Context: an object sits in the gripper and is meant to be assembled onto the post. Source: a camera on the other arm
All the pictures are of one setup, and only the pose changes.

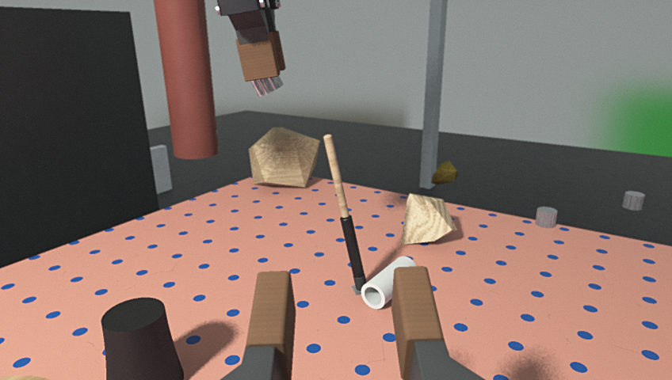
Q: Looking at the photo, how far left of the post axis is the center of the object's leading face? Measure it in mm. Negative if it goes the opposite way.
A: 26

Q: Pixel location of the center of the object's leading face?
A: [271, 90]

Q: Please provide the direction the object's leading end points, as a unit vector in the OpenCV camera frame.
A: [0.43, 0.83, 0.35]

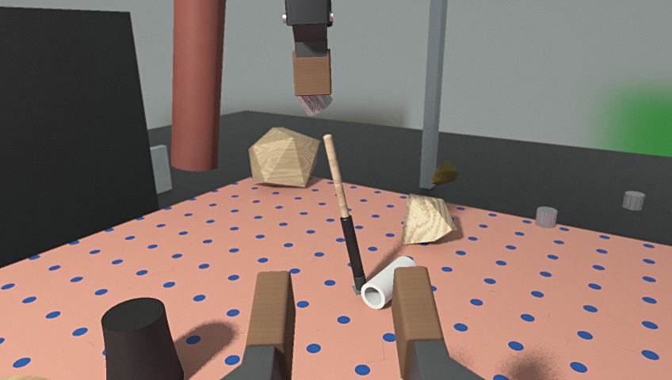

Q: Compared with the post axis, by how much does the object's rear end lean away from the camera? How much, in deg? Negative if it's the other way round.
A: -6

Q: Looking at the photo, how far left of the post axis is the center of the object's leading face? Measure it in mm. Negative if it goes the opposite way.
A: 0

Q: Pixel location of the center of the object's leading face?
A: [320, 107]

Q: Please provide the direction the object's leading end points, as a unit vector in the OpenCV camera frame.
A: [0.53, 0.73, 0.43]

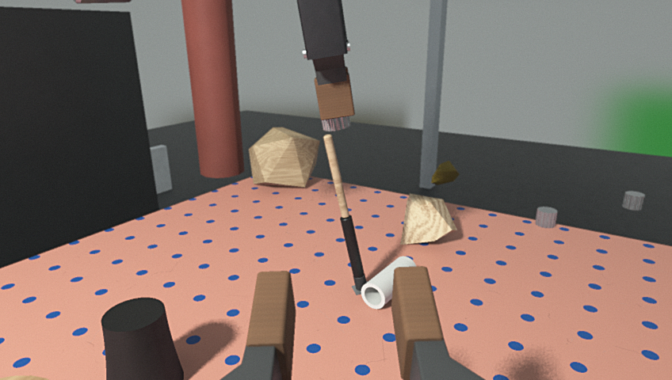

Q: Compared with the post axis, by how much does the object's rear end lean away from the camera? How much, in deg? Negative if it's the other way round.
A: 1

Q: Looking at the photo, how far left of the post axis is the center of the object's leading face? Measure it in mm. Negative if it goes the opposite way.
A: -7

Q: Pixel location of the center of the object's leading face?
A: [337, 127]

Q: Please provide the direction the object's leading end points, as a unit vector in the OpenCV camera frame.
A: [0.18, 0.92, 0.36]

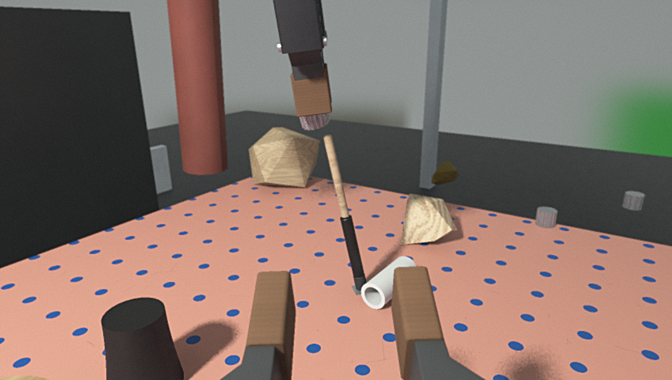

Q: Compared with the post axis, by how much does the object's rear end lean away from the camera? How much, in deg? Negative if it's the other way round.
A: -9

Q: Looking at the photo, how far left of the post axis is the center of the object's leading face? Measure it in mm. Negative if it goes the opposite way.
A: 5

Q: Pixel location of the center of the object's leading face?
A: [316, 123]

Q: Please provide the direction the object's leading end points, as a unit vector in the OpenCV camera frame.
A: [0.23, 0.83, 0.51]

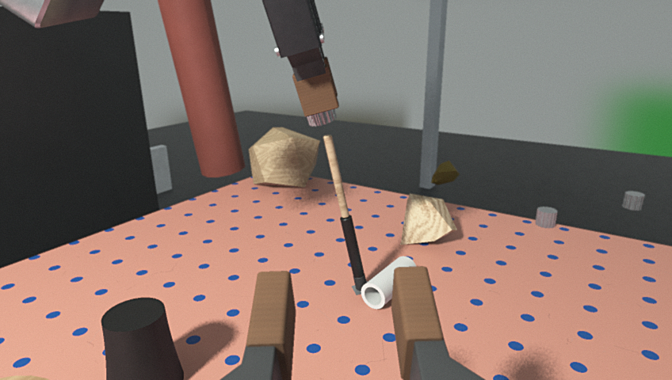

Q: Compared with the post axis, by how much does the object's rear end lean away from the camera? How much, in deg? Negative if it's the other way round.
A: -3

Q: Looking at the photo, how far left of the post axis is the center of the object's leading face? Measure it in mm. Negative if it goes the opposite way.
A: 0

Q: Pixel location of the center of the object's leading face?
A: [323, 120]

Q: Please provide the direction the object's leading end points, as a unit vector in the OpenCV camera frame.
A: [0.27, 0.87, 0.41]

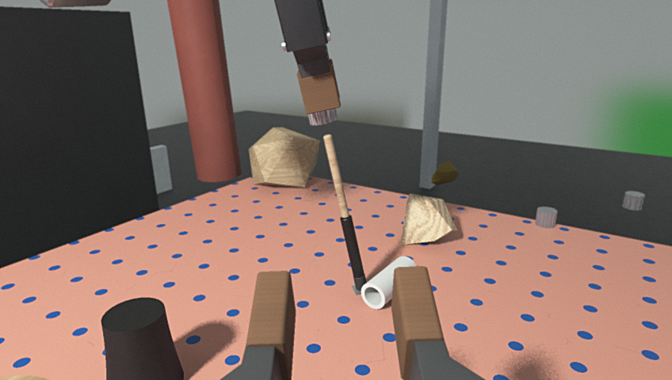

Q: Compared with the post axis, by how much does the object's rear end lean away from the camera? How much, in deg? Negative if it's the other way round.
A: 0

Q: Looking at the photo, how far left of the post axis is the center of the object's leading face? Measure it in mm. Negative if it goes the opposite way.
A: 0

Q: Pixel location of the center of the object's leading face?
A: [324, 120]

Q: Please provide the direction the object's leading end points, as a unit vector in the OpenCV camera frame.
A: [0.21, 0.91, 0.37]

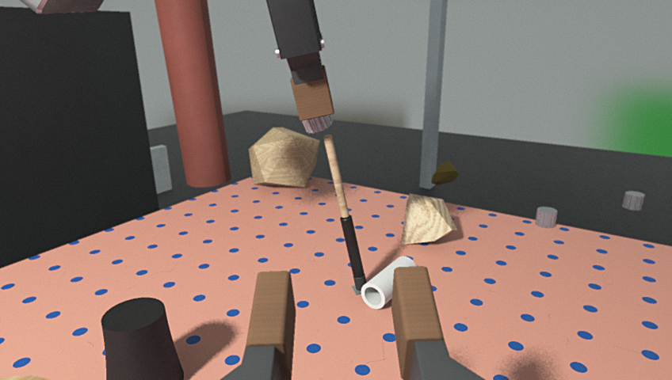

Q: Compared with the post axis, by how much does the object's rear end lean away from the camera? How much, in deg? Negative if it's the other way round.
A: -7

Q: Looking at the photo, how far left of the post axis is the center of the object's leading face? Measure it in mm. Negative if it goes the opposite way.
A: 3

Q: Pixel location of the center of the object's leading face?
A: [319, 126]

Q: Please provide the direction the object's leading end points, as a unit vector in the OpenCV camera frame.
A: [0.34, 0.81, 0.47]

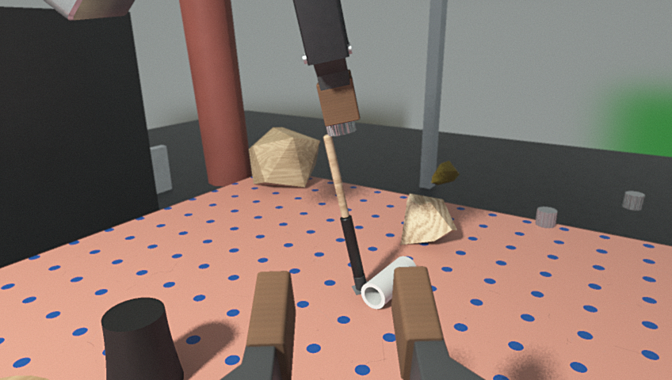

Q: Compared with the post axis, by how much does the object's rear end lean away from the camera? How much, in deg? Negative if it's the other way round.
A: 6

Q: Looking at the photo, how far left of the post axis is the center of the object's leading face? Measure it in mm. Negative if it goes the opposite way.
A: -9

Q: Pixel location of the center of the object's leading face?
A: [342, 132]

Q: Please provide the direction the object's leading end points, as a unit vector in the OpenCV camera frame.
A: [0.20, 0.94, 0.27]
